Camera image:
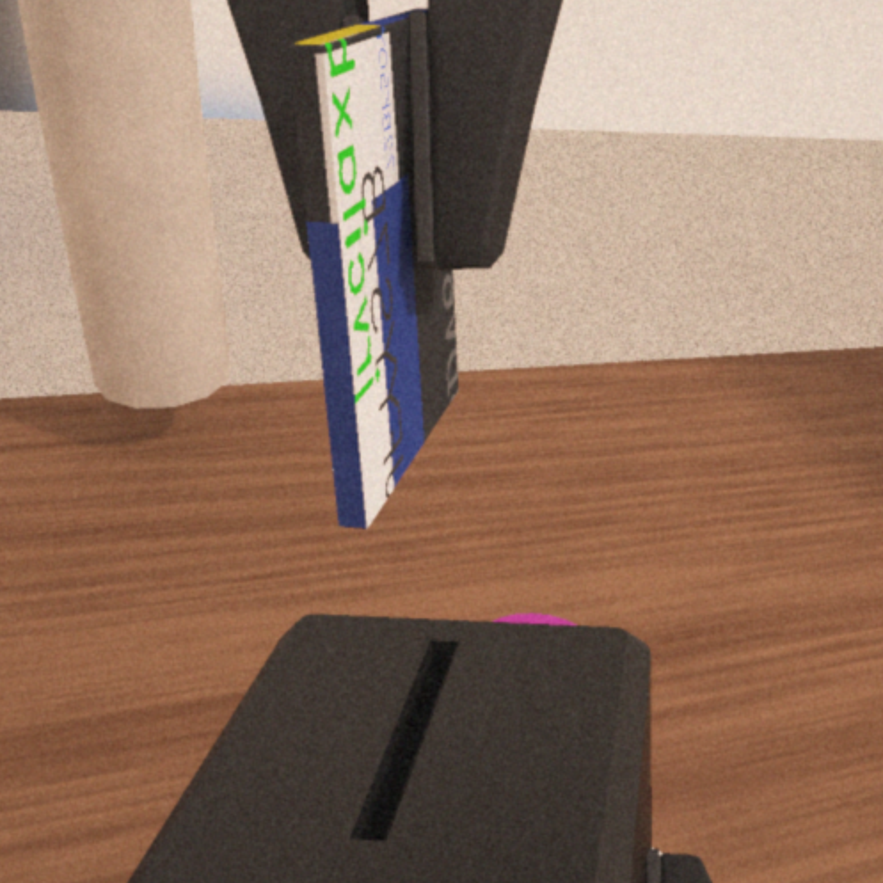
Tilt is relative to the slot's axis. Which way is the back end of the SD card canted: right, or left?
It's canted right.
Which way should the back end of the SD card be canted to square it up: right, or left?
It should be canted left.
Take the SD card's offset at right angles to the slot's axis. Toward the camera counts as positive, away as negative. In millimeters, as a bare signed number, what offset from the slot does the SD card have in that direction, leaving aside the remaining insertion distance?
-7
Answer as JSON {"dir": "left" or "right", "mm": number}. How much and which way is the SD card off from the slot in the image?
{"dir": "right", "mm": 2}
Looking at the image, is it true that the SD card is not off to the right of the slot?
No
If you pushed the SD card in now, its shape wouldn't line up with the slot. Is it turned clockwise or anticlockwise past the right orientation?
It's turned clockwise past it.
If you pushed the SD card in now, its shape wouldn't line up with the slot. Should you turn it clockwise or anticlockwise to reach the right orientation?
Turn it anticlockwise.
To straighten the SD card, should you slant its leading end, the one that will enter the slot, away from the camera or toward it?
toward
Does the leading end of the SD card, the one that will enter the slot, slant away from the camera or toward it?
away
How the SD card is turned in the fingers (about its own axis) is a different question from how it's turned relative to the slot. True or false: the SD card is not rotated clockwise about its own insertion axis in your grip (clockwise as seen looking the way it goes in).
False
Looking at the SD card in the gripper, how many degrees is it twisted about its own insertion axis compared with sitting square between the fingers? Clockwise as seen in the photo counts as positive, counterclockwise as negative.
3.1°
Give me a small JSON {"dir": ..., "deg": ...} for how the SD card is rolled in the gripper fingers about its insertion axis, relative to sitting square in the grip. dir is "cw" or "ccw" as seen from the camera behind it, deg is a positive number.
{"dir": "cw", "deg": 3.1}
